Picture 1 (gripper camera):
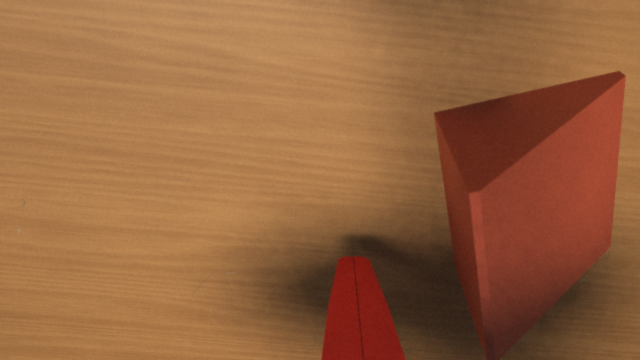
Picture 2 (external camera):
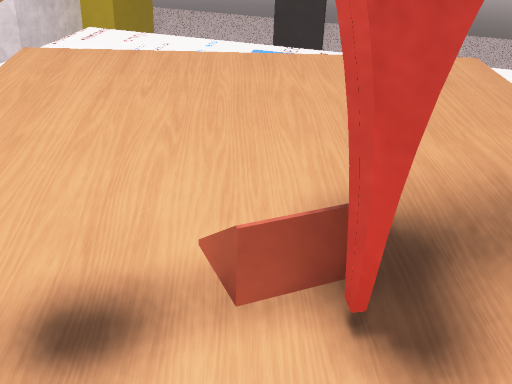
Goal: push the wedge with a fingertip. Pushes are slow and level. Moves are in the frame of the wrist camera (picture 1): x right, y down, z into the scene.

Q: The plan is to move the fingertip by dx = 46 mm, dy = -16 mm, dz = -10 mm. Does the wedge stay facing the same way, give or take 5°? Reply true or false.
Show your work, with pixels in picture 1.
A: The push goes from (352, 262) to (539, 204).
In picture 1, it goes mostly right.
The center of mass is at (518, 213).
The push's line passes through the center of mass.
Pushing right, through the center of mass, slides it with almost no turn.
Answer: true
